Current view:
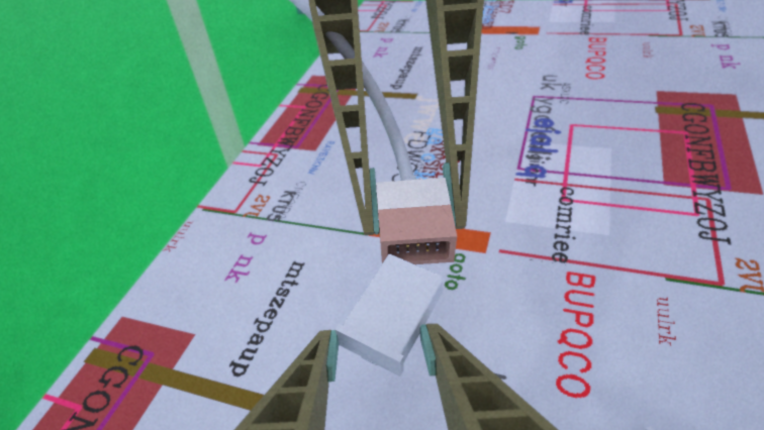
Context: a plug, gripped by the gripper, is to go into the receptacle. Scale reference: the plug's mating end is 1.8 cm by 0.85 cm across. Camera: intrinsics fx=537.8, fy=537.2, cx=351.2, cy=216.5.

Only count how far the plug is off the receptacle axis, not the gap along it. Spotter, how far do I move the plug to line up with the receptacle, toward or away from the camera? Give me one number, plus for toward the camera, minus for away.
+1 mm

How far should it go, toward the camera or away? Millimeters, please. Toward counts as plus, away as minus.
+1 mm

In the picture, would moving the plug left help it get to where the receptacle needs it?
No

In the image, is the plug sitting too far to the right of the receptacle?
No

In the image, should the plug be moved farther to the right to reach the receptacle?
Yes

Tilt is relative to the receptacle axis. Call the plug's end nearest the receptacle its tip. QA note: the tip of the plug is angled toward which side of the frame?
Right

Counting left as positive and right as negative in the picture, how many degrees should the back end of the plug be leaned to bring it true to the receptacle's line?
-32°
